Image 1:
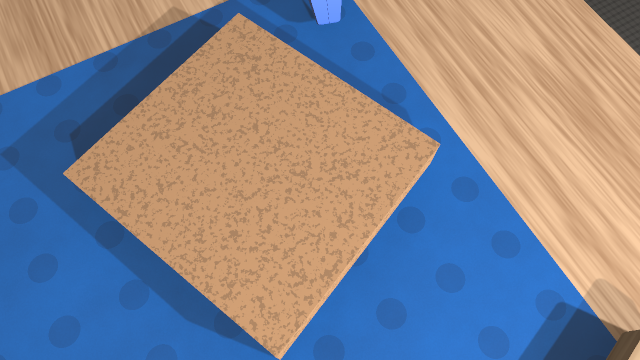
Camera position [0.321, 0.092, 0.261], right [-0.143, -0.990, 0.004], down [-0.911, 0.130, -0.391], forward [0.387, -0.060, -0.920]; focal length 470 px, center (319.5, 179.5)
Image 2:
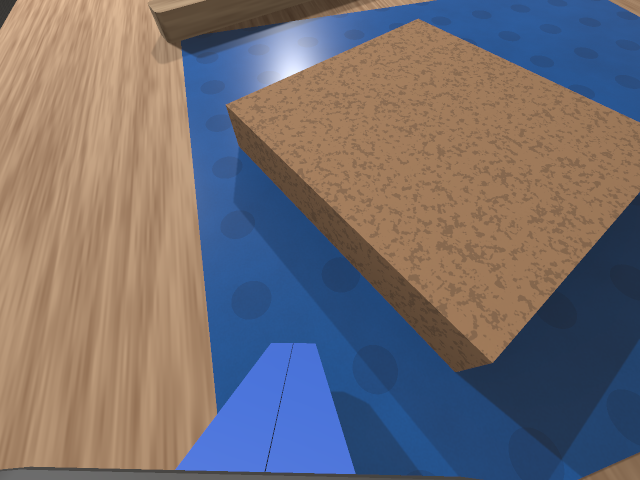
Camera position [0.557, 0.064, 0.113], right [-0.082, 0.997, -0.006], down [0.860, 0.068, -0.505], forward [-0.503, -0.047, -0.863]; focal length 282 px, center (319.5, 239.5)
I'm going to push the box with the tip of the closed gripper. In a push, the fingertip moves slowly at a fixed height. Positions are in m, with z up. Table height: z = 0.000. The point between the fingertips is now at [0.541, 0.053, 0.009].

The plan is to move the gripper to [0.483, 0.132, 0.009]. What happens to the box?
It slides, and turns counterclockwise by about 25° (seen from above).

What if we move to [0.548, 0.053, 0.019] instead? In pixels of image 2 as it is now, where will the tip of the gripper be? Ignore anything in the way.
[288, 367]

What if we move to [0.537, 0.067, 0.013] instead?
[335, 338]

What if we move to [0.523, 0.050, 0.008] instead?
[293, 300]

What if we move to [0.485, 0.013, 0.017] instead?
[217, 199]

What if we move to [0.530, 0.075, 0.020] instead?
[362, 313]
